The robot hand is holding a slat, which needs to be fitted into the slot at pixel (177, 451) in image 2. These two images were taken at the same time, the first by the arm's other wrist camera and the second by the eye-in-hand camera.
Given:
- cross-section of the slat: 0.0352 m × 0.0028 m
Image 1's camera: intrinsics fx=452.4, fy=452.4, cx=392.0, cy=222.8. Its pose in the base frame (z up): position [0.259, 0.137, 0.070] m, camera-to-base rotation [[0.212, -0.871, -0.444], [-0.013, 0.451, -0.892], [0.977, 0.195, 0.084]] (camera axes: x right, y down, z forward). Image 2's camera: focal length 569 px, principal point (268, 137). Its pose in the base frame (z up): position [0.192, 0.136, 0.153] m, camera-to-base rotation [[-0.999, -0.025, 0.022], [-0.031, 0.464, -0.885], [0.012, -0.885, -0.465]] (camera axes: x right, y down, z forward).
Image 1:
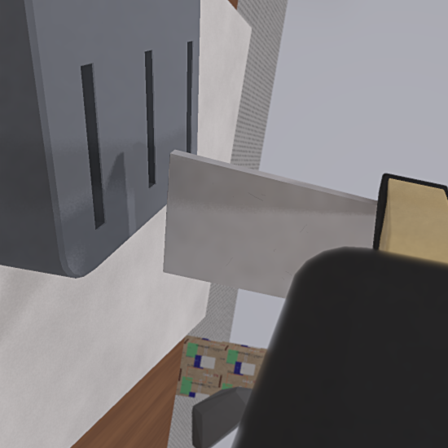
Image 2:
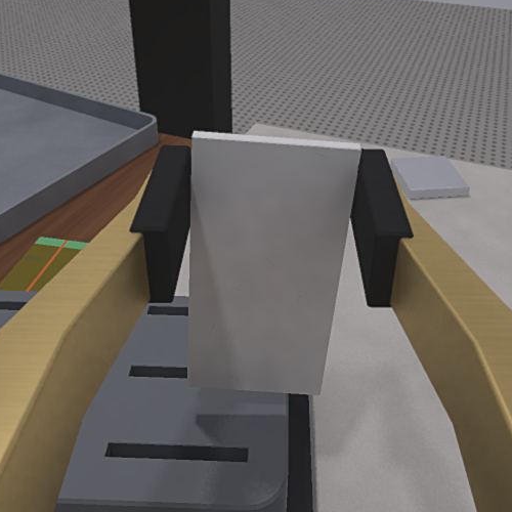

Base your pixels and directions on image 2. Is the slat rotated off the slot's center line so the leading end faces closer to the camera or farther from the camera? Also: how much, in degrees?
closer, 1.0°
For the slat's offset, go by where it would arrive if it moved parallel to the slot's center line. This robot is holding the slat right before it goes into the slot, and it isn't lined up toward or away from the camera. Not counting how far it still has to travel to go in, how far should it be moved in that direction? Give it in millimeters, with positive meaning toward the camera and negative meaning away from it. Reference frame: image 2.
+9.5 mm
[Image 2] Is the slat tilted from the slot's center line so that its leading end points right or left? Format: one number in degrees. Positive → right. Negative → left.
-3.8
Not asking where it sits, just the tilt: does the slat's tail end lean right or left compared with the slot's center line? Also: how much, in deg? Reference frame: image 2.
right, 3.8°
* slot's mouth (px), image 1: (94, 152)
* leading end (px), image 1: (168, 214)
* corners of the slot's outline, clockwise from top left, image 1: (81, 66), (93, 63), (105, 222), (96, 230)
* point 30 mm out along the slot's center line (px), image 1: (237, 181)
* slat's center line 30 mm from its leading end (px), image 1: (284, 241)
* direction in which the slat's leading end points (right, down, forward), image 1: [-0.96, -0.24, -0.14]
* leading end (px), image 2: (253, 387)
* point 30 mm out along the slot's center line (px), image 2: (168, 370)
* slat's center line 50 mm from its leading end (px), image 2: (268, 233)
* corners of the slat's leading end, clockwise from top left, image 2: (188, 378), (319, 387), (319, 395), (187, 387)
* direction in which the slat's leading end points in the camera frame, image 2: [-0.08, 0.89, 0.44]
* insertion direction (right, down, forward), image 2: [-0.01, 0.89, 0.46]
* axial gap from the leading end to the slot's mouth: 9.5 mm
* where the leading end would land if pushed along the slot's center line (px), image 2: (253, 410)
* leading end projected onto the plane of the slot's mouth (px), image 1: (130, 207)
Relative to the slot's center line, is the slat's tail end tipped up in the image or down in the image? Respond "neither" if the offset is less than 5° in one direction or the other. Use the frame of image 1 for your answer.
neither
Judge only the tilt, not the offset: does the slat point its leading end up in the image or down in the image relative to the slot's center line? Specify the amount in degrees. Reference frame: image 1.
up, 2.5°
